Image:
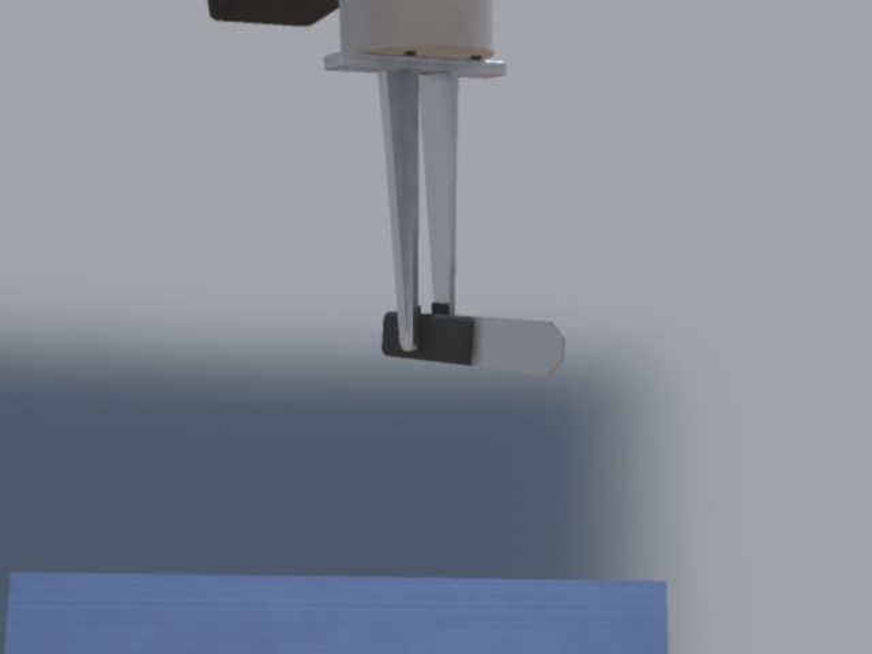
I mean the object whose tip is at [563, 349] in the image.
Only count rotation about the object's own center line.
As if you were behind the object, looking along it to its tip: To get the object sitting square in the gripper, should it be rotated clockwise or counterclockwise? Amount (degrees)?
clockwise, 7°

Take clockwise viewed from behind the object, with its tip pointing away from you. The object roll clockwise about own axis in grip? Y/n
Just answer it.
no
